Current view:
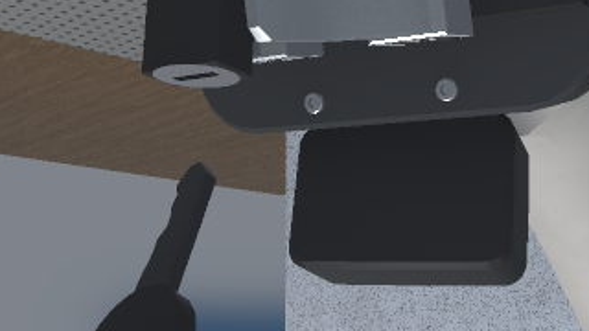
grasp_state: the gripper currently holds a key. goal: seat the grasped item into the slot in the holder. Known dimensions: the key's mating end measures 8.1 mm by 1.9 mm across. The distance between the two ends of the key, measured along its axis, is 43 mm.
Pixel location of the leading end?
[200, 167]
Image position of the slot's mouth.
[196, 76]
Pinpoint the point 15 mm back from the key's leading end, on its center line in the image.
[169, 252]
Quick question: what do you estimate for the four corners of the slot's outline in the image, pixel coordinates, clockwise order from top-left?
[171, 77], [212, 71], [221, 75], [180, 81]
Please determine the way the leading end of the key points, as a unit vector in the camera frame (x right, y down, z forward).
[0.34, -0.77, 0.54]
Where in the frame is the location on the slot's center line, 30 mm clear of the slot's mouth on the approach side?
[183, 263]
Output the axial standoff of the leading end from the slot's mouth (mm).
16
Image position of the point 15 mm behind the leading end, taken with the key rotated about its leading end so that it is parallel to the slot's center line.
[192, 269]
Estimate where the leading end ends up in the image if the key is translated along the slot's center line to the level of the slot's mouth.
[206, 62]
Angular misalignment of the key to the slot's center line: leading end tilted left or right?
Right
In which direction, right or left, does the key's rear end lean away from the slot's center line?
Left
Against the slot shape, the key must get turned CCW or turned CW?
CW
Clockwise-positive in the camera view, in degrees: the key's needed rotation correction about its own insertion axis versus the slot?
17°
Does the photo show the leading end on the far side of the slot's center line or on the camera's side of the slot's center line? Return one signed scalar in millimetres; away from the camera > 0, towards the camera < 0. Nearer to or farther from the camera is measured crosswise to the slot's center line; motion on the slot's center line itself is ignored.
-9
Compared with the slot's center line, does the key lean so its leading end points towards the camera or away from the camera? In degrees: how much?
26 degrees away
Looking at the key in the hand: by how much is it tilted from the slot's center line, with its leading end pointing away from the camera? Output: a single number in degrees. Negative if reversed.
26
